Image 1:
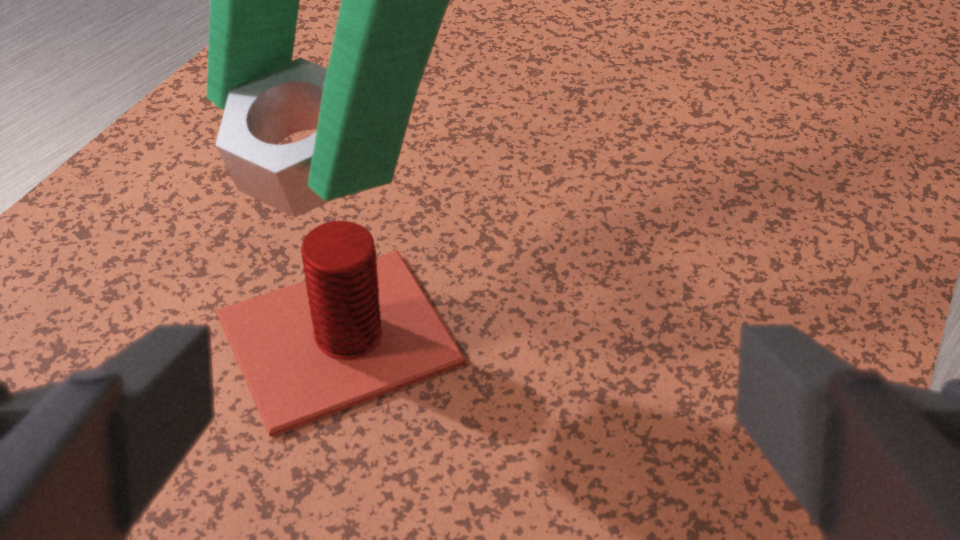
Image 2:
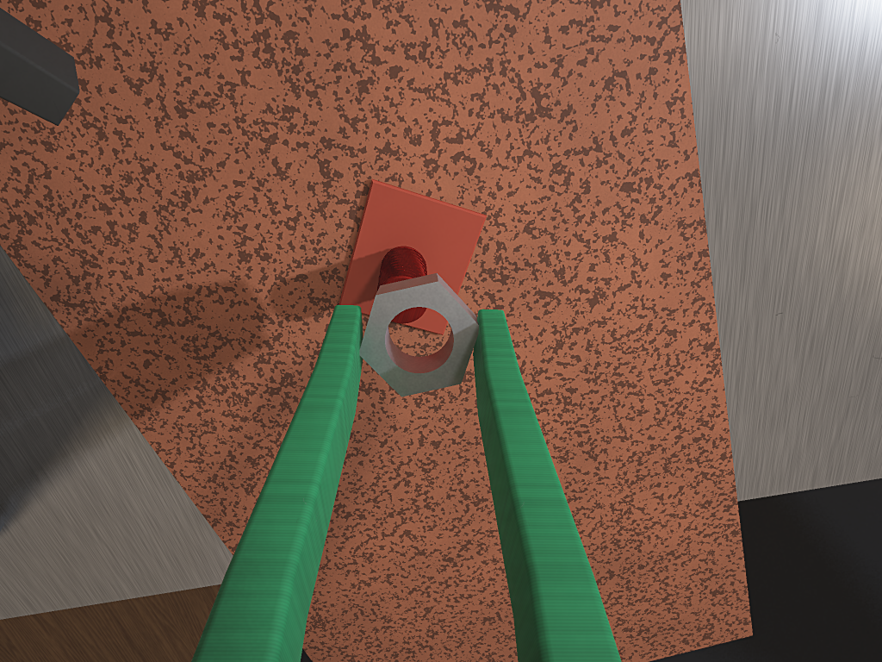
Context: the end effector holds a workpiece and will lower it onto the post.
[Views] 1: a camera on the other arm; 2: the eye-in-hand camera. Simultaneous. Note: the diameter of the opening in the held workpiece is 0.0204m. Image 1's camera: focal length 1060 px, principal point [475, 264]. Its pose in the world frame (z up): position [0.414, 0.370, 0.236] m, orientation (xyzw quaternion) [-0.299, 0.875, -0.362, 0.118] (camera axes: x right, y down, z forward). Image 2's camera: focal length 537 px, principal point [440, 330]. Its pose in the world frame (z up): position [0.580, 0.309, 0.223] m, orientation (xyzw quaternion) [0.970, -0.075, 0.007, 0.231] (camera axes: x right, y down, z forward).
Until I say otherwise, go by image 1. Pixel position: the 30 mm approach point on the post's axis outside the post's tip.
[327, 155]

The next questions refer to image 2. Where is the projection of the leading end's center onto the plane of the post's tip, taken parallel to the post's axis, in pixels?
[418, 295]

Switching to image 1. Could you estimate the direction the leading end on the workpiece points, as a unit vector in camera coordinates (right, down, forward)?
[0.13, 0.58, 0.81]

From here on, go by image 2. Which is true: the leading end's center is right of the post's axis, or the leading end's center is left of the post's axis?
Right

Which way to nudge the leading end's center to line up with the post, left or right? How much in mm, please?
6 mm left

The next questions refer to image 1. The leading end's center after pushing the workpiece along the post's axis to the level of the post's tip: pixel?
[317, 236]

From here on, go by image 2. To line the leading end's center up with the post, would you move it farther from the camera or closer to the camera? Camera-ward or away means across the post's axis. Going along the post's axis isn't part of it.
Farther

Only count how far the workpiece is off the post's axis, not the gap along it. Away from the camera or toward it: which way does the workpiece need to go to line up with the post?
away

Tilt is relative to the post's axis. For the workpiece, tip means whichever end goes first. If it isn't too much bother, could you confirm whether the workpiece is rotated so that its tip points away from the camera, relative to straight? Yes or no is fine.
Yes

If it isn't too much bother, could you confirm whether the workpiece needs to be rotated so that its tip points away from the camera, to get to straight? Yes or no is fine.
No

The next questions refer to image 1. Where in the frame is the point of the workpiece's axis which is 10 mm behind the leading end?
[296, 132]

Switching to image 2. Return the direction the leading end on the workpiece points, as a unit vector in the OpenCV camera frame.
[-0.03, -0.25, 0.97]

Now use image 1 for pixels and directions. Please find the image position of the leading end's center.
[306, 159]

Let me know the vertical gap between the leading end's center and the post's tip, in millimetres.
26

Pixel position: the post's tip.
[337, 243]

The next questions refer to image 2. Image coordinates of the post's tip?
[402, 301]

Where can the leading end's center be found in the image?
[419, 326]

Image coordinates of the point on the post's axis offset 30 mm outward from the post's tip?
[401, 338]

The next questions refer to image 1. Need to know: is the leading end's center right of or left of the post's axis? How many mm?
5 mm left

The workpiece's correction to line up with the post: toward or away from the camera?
Toward
